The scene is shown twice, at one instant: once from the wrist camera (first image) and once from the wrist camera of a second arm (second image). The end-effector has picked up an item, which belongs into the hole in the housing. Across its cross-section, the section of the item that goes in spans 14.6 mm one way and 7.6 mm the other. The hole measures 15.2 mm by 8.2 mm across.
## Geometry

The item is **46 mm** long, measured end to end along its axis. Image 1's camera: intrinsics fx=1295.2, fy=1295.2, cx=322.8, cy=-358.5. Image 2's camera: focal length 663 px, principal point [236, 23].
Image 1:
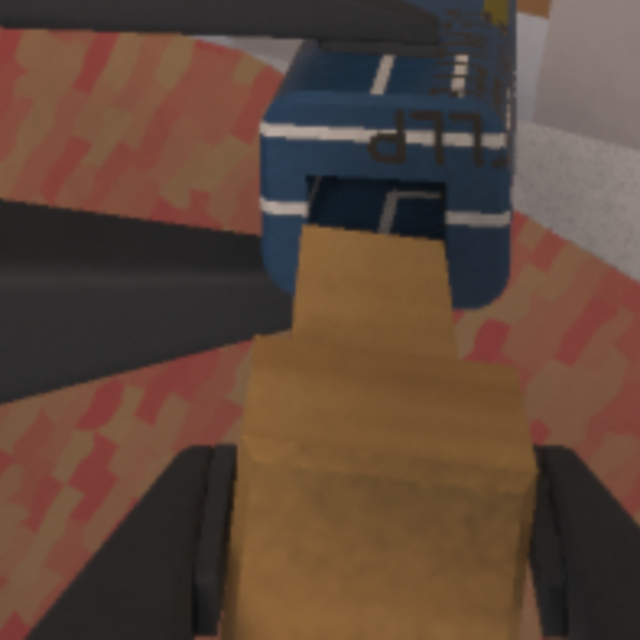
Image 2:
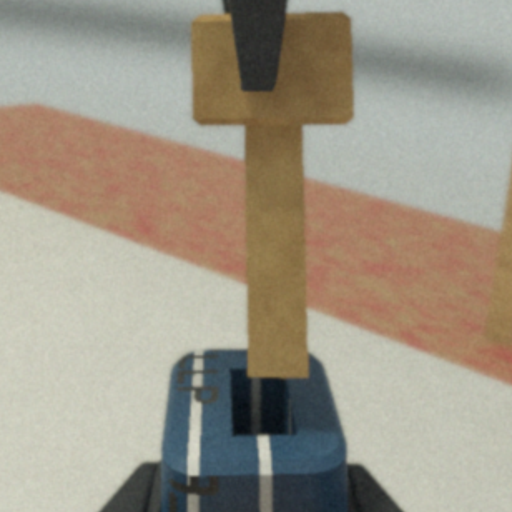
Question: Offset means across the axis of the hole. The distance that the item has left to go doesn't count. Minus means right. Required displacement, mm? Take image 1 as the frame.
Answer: 0.7 mm

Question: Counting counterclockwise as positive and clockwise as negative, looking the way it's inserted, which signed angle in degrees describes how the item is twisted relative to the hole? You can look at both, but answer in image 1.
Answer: -7.2°

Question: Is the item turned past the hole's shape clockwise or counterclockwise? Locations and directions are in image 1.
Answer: clockwise

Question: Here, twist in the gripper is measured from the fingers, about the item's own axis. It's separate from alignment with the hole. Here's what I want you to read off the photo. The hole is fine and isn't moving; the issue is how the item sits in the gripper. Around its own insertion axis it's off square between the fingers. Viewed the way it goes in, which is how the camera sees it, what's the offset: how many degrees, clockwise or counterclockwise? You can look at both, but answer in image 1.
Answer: 7.2 degrees clockwise

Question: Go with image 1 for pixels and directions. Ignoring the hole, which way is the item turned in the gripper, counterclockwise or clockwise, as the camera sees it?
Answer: It's turned clockwise in the gripper.

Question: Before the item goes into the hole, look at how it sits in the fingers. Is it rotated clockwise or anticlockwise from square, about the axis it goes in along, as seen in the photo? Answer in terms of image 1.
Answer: It's rotated clockwise from square.

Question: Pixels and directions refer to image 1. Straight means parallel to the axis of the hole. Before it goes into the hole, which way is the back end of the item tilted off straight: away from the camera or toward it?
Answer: The back end is tilted 2.3° toward the camera.

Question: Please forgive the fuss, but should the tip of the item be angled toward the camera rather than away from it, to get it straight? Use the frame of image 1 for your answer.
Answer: Yes

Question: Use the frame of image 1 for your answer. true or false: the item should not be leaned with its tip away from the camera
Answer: true

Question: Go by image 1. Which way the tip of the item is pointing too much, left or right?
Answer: It points too much to the left.

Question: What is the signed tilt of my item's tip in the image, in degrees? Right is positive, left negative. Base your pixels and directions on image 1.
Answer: -7.3°

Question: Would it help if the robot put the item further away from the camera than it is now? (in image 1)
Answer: No

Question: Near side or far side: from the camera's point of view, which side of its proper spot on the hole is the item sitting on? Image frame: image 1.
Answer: Far side
